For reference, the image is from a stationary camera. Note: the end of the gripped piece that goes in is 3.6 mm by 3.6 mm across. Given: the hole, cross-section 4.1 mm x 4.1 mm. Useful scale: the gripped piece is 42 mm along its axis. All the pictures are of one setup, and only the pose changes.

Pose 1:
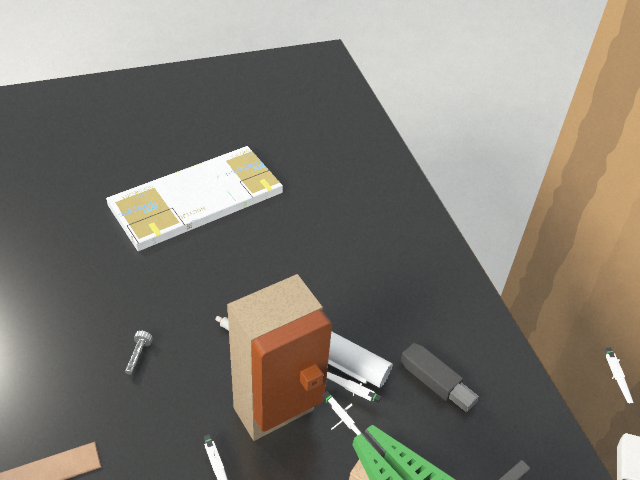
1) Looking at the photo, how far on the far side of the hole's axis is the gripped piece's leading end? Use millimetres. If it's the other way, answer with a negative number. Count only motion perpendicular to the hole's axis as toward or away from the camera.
-2.0

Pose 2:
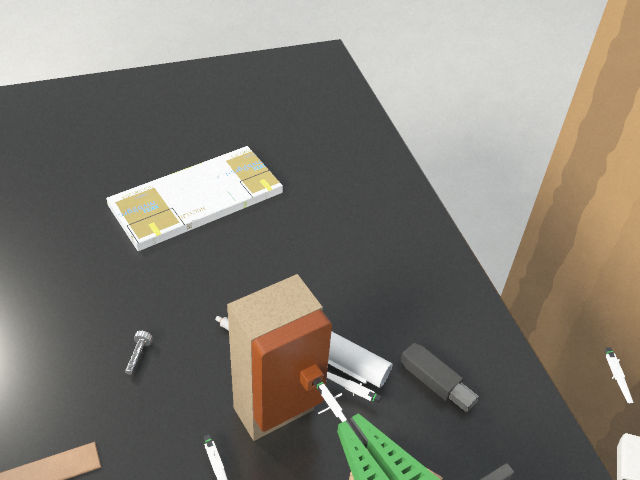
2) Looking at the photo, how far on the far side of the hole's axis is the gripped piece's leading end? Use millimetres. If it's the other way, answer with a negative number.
-3.2

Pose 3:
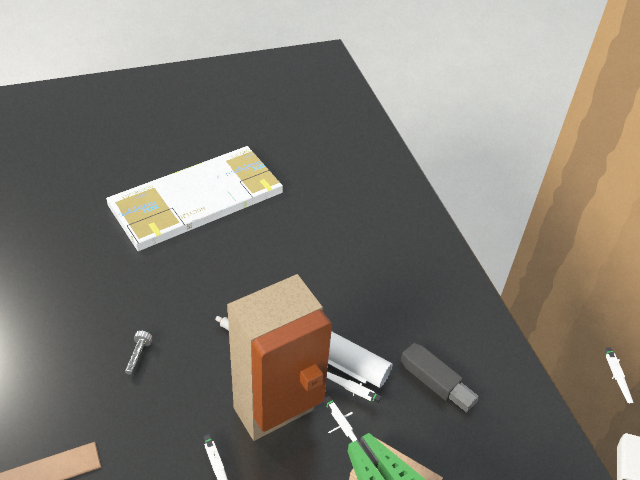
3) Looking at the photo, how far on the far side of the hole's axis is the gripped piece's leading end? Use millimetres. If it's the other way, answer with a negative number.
0.0

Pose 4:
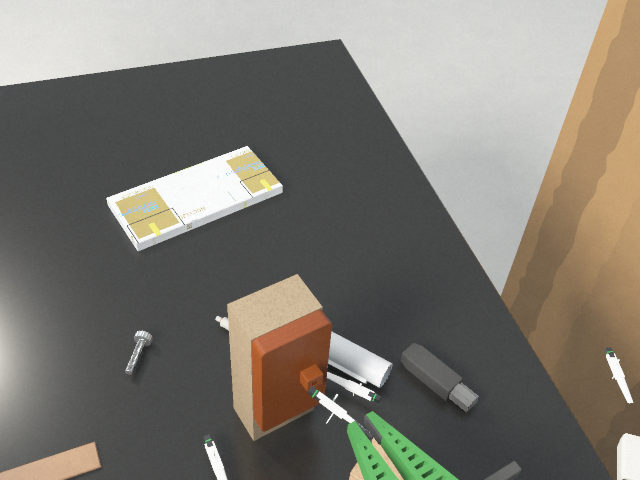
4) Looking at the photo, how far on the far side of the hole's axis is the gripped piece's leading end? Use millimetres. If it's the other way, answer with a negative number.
-4.2

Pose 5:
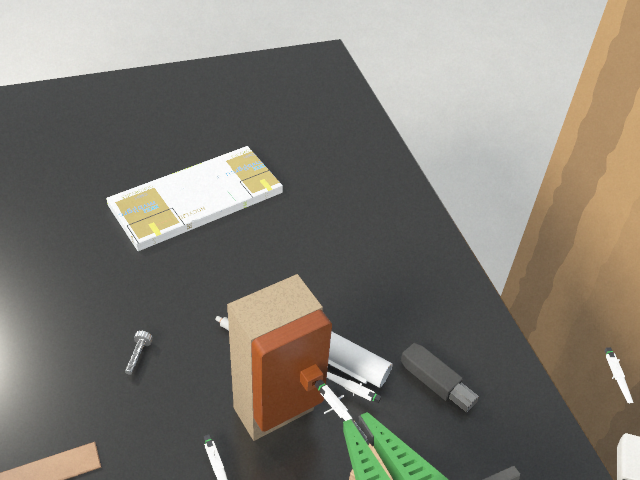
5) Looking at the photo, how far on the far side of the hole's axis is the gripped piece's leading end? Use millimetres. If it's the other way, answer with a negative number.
-1.8

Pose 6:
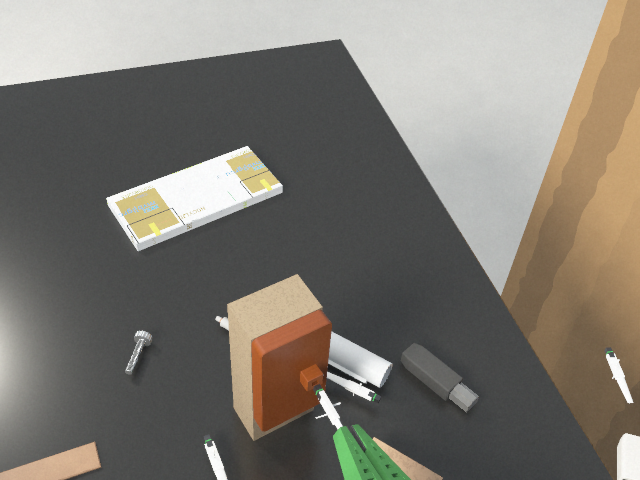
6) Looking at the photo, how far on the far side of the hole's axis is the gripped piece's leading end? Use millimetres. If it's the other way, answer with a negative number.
-1.2

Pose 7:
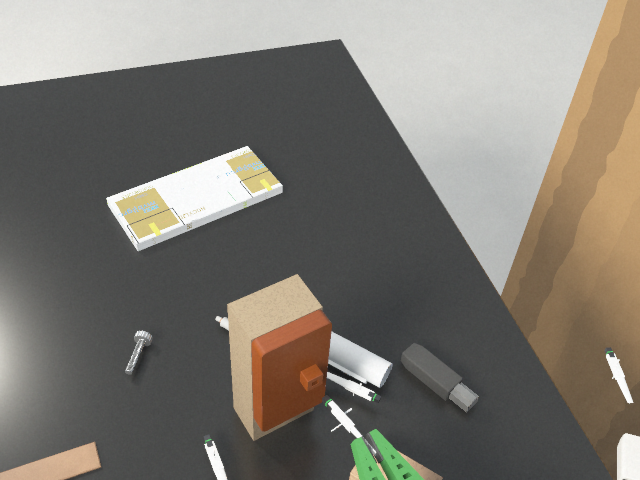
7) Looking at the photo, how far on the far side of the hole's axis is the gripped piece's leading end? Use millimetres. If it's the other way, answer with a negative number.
-0.9
